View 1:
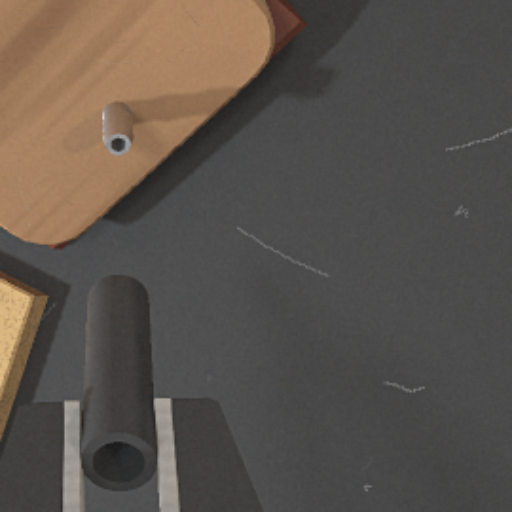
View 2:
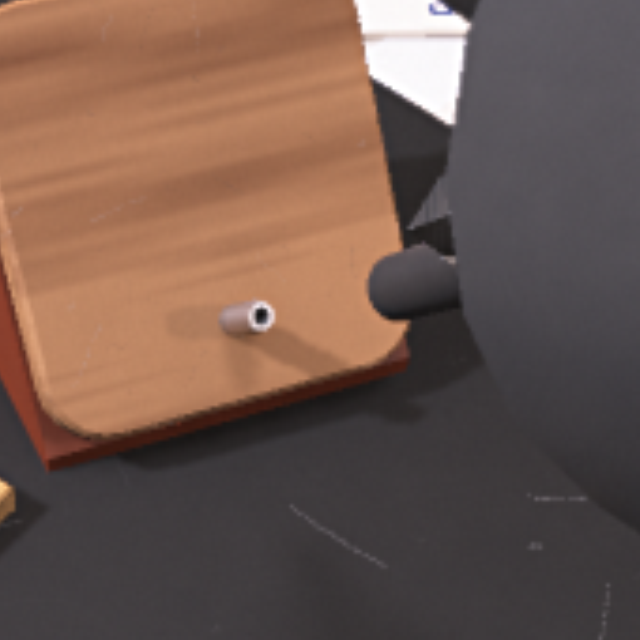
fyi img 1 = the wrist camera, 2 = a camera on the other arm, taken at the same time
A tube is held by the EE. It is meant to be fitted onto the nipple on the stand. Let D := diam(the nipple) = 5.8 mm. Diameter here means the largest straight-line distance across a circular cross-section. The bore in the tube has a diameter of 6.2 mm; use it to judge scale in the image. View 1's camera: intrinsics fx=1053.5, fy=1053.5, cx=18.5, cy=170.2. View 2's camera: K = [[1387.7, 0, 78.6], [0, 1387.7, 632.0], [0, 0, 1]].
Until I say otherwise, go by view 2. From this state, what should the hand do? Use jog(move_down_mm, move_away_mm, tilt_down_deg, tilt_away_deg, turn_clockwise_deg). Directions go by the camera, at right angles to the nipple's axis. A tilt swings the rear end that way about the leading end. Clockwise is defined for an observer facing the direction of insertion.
jog(1.1, 0.4, 4, -2, 0)
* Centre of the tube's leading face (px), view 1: [118, 299]
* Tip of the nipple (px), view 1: [118, 144]
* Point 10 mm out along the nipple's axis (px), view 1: [119, 171]
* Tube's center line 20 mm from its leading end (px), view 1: [118, 384]
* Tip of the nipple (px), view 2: [261, 316]
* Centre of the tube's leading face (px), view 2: [396, 288]
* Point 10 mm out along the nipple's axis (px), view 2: [285, 312]
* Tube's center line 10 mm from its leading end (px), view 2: [435, 276]
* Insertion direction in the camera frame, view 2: [-0.26, -0.16, 0.95]
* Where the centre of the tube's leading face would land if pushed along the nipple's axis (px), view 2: [258, 310]
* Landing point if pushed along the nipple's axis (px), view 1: [112, 142]
